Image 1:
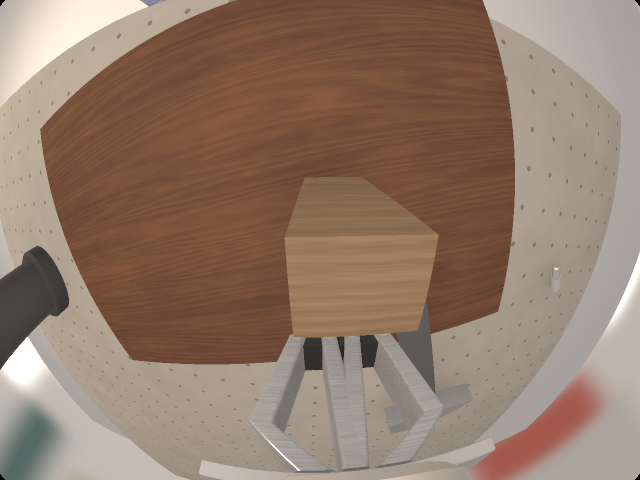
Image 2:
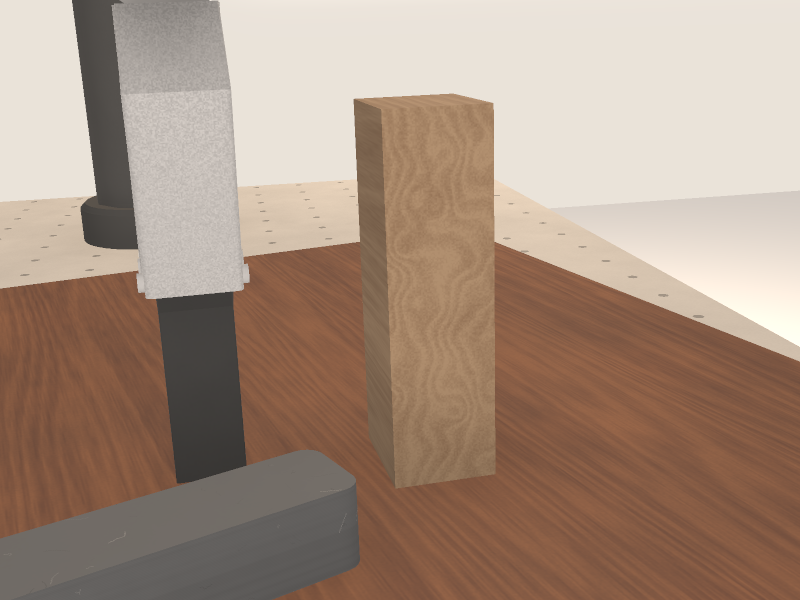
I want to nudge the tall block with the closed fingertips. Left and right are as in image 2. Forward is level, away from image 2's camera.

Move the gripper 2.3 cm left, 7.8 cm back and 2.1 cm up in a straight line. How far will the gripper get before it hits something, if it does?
About 4.0 cm
